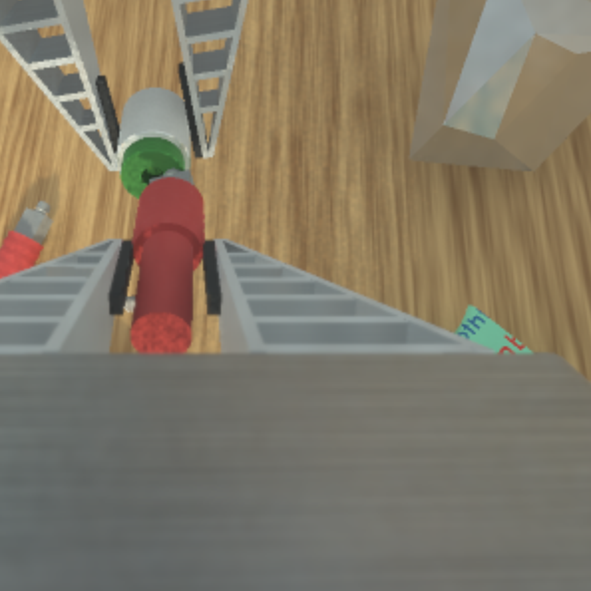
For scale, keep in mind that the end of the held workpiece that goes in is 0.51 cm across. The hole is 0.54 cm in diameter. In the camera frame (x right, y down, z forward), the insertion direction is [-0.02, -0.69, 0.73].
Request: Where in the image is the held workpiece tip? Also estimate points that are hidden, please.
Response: (173, 176)
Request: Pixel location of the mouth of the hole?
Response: (152, 177)
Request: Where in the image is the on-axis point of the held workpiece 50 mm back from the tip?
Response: (163, 303)
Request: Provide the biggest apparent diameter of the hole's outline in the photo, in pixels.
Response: 23 px
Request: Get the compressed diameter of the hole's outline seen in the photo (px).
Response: 18 px
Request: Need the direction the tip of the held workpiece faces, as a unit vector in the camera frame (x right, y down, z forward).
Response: [0.00, -0.55, 0.84]
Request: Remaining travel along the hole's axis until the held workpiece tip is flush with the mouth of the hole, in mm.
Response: 0.5 mm
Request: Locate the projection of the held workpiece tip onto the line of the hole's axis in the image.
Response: (152, 178)
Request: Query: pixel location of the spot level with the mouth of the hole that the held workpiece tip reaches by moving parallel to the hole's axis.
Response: (173, 175)
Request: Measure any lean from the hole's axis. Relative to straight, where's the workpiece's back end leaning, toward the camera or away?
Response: It's leaning toward the camera.
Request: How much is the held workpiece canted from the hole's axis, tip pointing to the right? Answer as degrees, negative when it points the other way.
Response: 2
